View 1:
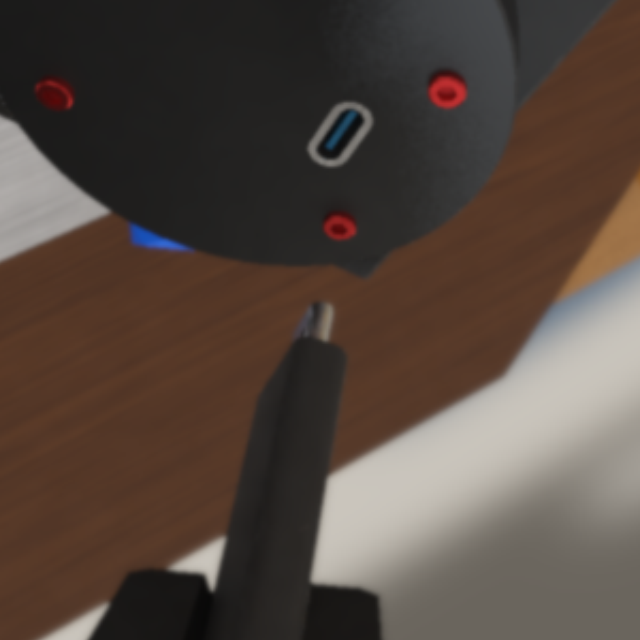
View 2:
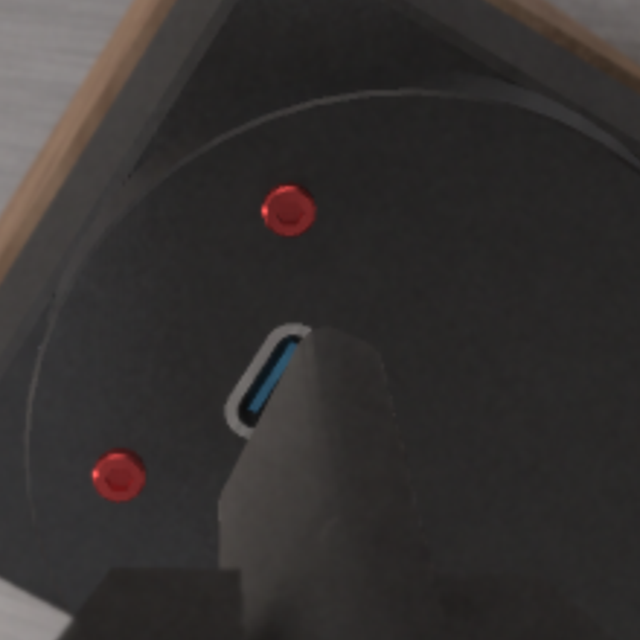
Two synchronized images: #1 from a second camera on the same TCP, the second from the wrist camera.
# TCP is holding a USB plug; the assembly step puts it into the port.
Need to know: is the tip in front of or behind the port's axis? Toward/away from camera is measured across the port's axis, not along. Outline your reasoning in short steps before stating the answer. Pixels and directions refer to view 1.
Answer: View 1: tip at (312, 321), port at (339, 135)
View 2: tip at (295, 389), port at (274, 381)
Let g be the gap along the axis, d the offset away from view 1's camera, and s the offset to the right in view 1
s ≈ 1.3 mm
In view 1 it looks 20.3 mm out along the axis: 0.66 g + 0.75 d - 0.01 s = 20.3
In view 2 it looks 0.6 mm out along the axis: 0.41 g - 0.87 d - 0.28 s = 0.6
Solving: g = 20.9 mm, d = 8.7 mm
Final answer: behind
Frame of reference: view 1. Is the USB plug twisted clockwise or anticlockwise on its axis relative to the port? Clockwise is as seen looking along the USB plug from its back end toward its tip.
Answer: anticlockwise
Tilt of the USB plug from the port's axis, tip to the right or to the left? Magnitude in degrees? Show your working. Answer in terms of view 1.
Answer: Tip at (312, 321)
30 mm back along its center line: (259, 587)
If it were straight, that would be at (258, 585)
The difference has a component of 1.4 px to the right
At about 11.26 px/mm, that's 1.4 / 11.26 = 0.1 mm
Its back end leans asin(0.1 / 30) = 0° that way
Final answer: 0°
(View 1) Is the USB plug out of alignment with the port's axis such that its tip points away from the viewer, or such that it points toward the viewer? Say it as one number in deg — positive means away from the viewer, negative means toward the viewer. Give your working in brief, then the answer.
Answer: If it were straight, the USB plug would be seen about 53° from end-on
It's seen about 54° from end-on
Its back end leans 54 - 53 = 1° away from the viewer, so its tip points toward the viewer
Final answer: -1
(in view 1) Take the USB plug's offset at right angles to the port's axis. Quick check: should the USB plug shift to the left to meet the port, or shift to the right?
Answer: It should shift to the left.
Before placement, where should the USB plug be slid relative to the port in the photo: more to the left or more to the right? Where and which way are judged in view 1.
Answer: It should be slid more to the left.
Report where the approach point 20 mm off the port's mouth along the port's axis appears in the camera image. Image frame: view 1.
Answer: (312, 262)
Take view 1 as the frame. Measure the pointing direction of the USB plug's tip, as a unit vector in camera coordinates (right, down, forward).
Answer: [0.11, -0.77, 0.63]
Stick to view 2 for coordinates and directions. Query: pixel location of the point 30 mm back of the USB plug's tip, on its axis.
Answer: (321, 623)
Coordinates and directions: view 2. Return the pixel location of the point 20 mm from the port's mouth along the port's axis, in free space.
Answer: (284, 502)
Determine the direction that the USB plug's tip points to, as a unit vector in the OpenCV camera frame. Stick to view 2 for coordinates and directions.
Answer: [-0.05, -0.14, 0.99]
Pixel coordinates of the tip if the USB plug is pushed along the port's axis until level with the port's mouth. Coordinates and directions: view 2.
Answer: (283, 278)
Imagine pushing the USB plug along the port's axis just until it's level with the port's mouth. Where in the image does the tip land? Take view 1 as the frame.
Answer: (339, 189)
